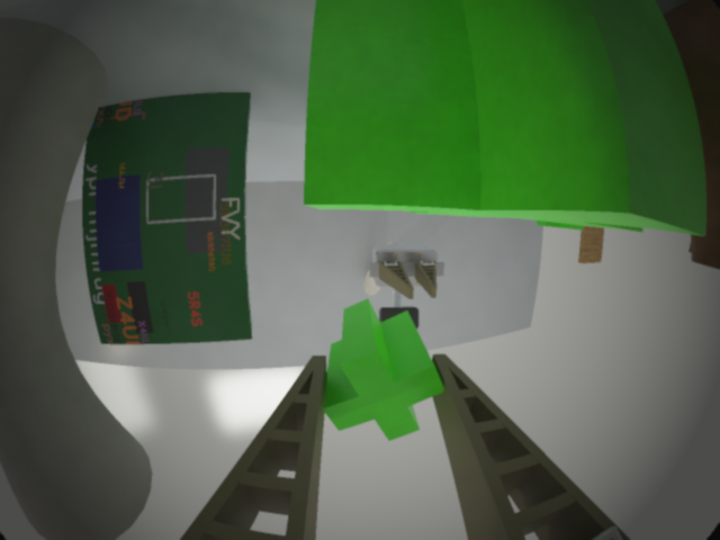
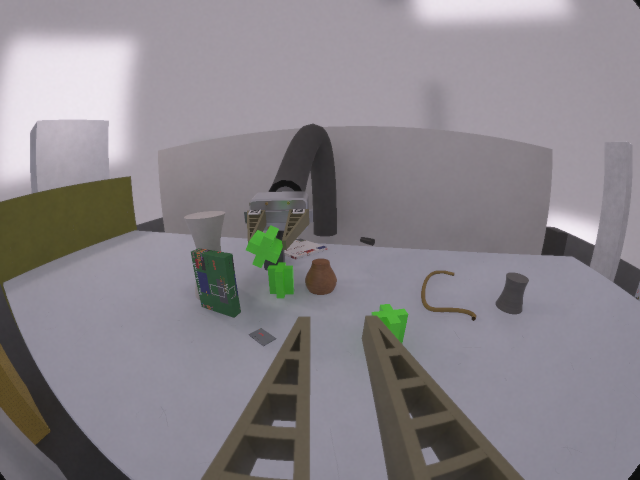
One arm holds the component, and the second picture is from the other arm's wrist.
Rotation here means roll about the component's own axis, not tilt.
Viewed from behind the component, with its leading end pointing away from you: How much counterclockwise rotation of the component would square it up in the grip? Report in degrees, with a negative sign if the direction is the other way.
-26
